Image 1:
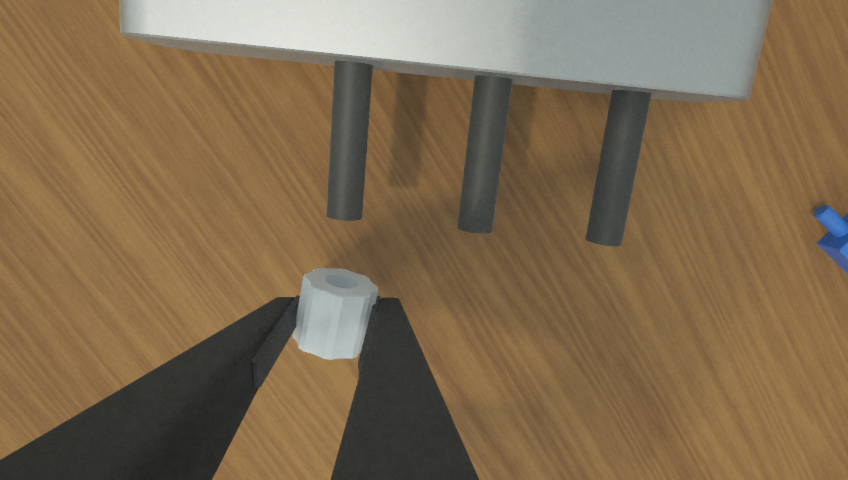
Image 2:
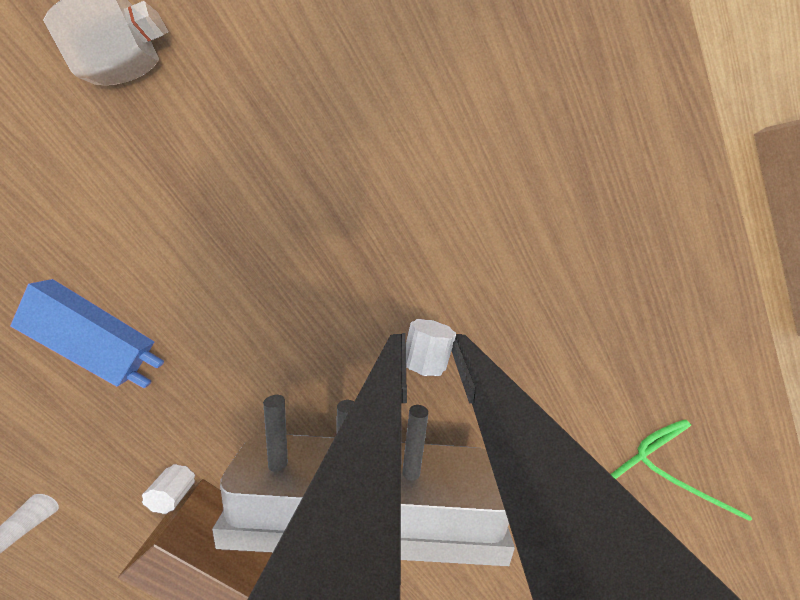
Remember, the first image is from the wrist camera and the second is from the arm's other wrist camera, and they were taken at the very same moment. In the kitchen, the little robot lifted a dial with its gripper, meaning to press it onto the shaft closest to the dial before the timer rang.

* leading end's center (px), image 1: (341, 281)
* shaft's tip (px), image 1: (344, 216)
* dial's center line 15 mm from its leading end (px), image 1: (332, 329)
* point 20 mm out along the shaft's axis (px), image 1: (339, 291)
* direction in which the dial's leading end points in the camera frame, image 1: [0.22, -0.94, -0.26]
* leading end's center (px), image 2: (423, 364)
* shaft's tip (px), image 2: (418, 411)
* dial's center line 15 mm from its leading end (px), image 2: (431, 335)
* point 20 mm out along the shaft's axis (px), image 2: (423, 373)
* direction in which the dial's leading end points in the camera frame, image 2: [-0.21, 0.94, 0.27]
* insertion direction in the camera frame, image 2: [-0.08, 0.95, 0.30]
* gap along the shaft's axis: 20.0 mm
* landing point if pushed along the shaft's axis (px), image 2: (419, 400)
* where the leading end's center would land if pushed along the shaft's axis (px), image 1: (346, 210)
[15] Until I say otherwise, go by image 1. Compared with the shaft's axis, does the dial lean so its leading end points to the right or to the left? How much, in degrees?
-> right, 7 deg
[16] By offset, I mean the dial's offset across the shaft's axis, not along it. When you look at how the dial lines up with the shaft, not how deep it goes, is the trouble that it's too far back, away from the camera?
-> Yes
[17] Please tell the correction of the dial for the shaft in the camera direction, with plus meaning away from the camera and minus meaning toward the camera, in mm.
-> -7.8 mm
